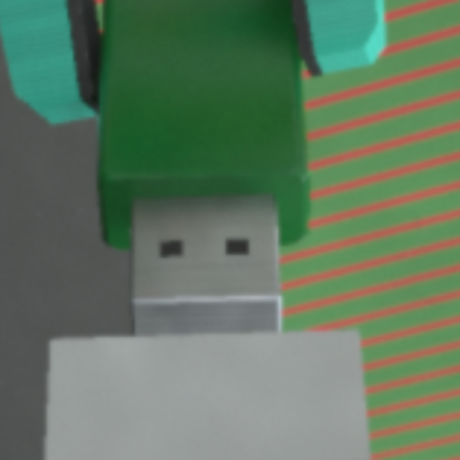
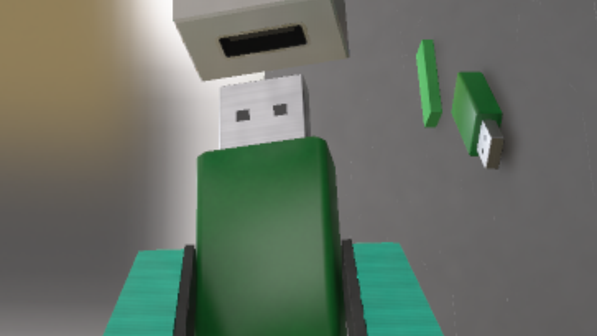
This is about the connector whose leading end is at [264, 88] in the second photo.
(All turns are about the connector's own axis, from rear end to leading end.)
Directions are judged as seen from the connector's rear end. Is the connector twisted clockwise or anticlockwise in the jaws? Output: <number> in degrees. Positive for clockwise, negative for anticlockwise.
-11
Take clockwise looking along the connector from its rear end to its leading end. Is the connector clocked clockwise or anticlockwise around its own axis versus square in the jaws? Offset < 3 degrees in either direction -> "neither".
anticlockwise
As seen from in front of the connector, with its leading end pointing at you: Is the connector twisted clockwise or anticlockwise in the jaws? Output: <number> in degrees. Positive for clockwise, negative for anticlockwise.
+11
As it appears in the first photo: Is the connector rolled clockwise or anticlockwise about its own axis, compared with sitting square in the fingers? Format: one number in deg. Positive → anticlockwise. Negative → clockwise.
-11
